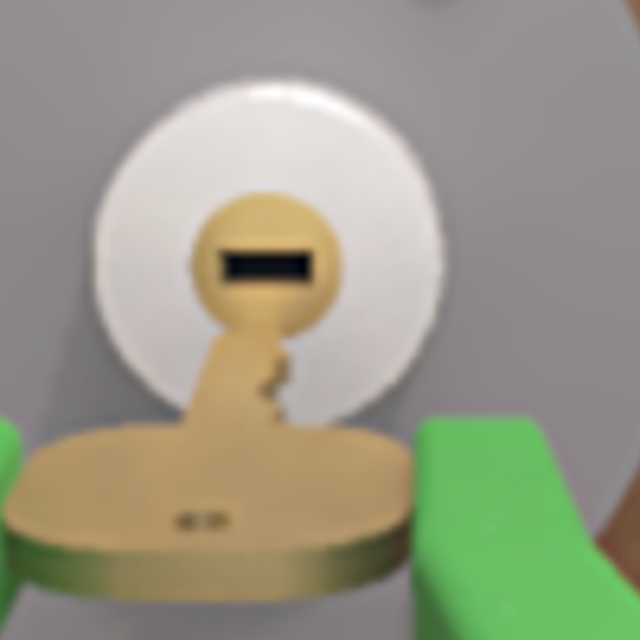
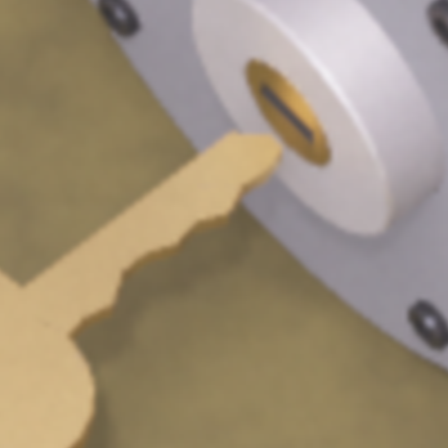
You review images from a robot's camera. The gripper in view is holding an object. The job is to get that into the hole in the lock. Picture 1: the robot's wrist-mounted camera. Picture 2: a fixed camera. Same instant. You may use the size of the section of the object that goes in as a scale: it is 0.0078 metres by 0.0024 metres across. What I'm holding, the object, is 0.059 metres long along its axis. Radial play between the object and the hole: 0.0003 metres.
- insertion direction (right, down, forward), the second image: [0.77, -0.58, 0.26]
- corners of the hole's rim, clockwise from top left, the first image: (219, 249), (314, 250), (314, 284), (219, 283)
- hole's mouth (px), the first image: (266, 267)
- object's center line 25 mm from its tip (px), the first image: (237, 420)
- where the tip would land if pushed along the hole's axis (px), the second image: (284, 140)
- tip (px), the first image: (260, 340)
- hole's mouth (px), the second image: (287, 113)
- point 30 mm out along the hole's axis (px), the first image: (239, 353)
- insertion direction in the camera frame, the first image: [0.00, -0.32, 0.95]
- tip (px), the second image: (275, 146)
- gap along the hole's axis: 1 mm
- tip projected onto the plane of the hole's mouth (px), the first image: (261, 336)
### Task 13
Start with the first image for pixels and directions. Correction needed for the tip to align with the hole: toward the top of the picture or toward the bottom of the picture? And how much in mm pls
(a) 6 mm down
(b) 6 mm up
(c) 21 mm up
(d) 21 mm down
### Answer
b
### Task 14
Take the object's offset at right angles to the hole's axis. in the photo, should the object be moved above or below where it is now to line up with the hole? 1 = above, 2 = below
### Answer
1
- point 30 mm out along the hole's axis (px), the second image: (67, 278)
